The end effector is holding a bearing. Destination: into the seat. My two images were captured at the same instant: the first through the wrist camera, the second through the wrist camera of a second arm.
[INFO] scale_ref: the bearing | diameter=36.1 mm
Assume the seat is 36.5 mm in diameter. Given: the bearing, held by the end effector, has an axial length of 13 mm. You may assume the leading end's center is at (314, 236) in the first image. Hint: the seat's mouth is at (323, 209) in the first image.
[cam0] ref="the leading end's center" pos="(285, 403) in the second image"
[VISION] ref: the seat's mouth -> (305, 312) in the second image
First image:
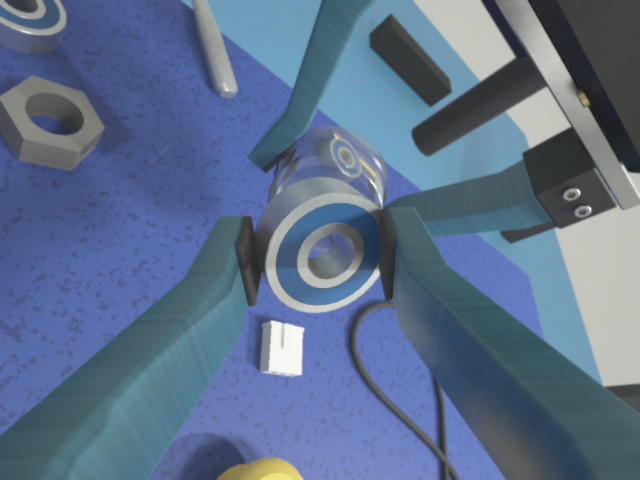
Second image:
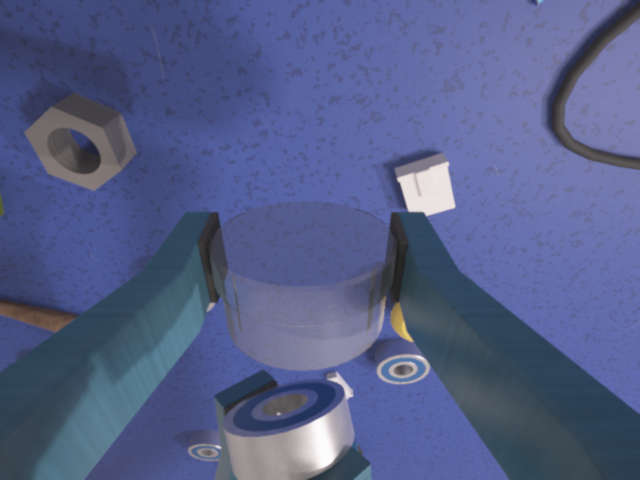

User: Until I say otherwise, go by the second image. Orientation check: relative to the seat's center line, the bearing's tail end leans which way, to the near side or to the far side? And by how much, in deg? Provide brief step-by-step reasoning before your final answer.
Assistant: Leading end at (285, 403)
10 mm back along its center line: (292, 437)
If it were straight, that would be at (286, 425)
The difference has a component of 15.4 px to the near side
At about 3.06 px/mm, that's 15.4 / 3.06 = 5.0 mm
Its tail end leans asin(5.0 / 10) = 30° that way, so its leading end points to the far side
Answer: Near side, 30°
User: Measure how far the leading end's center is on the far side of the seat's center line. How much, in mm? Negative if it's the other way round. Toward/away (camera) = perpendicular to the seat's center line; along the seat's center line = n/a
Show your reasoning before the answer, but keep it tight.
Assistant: The second image: leading end at (285, 403), seat at (305, 312)
The first image: leading end at (314, 236), seat at (323, 209)
Let g be the gap along the axis, d the offset away from the second image's camera, and s the offset to the right in the second image
s ≈ -6.9 mm
In the second image it looks 26.3 mm out along the axis: 0.78 g - 0.63 d - 0.03 s = 26.3
In the first image it looks 8.2 mm out along the axis: 0.58 g + 0.63 d + 0.53 s = 8.2
Solving: g = 27.9 mm, d = -6.9 mm
Answer: -6.9
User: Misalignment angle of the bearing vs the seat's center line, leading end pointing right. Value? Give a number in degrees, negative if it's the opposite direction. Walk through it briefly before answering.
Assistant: Leading end at (285, 403)
10 mm back along its center line: (292, 437)
If it were straight, that would be at (286, 425)
The difference has a component of 5.7 px right
At about 3.35 px/mm, that's 5.7 / 3.35 = 1.7 mm
Its tail end leans asin(1.7 / 10) = 10° that way, so its leading end points left
Answer: -10
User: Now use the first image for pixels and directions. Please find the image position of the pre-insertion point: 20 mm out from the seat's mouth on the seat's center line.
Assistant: (315, 244)
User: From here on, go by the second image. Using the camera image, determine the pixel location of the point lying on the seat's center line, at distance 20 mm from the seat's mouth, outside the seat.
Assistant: (306, 364)
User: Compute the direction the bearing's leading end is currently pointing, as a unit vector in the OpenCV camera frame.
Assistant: [-0.21, -0.98, 0.03]
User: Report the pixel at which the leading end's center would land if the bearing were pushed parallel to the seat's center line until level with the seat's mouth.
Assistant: (280, 330)
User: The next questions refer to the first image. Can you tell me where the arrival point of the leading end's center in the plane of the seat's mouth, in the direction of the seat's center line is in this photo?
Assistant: (326, 187)
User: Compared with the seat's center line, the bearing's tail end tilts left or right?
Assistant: Right
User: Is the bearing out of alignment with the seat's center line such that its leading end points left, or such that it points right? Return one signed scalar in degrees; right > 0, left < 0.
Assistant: -27
